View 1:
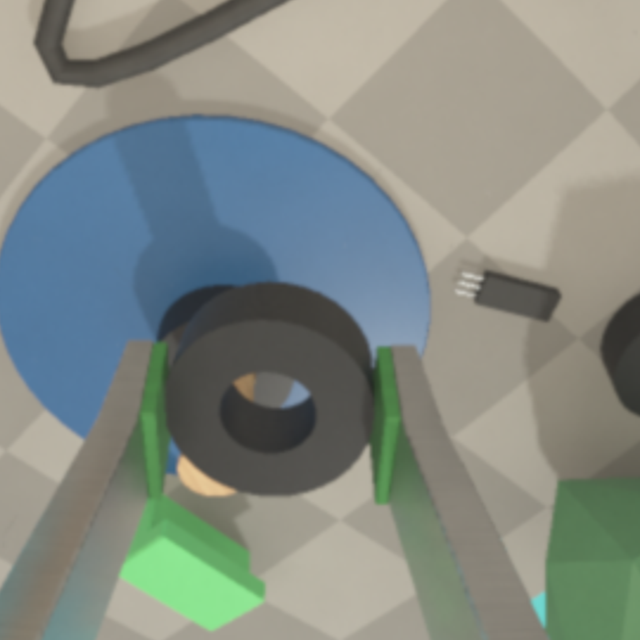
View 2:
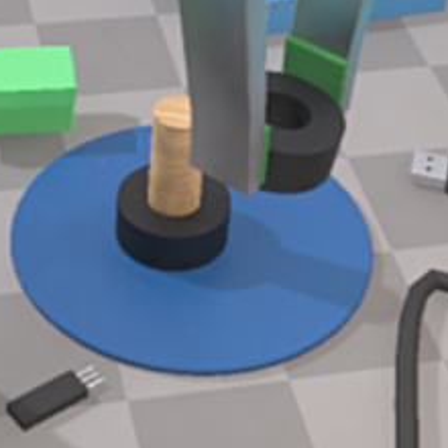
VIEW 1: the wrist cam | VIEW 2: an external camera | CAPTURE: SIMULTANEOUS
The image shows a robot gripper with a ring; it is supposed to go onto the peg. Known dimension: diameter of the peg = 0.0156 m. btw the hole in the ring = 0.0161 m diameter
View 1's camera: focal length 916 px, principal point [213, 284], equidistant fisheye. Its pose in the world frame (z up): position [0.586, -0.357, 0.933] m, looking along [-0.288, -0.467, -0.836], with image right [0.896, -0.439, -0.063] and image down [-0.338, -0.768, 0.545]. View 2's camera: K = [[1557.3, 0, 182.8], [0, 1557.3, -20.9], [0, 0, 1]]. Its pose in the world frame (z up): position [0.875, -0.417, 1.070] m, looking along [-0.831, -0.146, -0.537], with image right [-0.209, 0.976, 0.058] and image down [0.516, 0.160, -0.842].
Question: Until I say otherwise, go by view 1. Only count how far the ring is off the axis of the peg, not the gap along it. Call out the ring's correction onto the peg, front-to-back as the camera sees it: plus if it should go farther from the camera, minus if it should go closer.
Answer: +39.4 mm

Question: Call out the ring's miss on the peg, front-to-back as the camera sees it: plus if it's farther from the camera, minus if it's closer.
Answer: -39.4 mm

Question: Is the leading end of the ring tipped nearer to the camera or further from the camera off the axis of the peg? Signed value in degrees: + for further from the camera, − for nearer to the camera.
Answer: 7

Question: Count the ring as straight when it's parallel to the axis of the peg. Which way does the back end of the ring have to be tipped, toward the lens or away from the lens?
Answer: Away from the lens

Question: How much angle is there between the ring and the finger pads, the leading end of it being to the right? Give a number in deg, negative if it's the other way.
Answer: 4

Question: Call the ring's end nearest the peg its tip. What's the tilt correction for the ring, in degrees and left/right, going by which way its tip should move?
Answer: 5° left

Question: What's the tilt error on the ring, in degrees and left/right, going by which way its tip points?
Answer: 5° right

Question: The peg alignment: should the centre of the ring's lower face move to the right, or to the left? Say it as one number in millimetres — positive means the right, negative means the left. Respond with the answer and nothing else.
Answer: -10.7

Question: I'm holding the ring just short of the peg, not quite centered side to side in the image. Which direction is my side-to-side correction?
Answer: Leftward.

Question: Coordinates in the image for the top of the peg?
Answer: [214, 470]

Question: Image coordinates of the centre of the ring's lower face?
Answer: [275, 369]

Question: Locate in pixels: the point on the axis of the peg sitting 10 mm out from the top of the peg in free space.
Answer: [211, 504]

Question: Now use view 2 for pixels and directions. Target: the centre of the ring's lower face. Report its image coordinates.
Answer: [269, 151]

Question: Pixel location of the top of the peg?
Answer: [180, 111]

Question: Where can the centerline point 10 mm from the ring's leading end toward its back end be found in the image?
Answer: [278, 122]

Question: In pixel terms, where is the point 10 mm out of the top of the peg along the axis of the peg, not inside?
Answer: [182, 84]

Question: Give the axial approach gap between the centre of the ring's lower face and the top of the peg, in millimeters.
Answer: 13.4

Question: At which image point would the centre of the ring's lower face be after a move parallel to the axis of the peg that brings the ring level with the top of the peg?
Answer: [265, 189]

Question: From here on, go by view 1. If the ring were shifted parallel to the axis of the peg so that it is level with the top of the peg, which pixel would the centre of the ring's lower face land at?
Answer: [275, 325]

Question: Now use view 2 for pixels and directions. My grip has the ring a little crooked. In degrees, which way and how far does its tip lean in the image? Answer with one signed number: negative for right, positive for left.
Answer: 8°

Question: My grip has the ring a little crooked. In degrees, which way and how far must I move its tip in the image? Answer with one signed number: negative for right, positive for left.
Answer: -8°
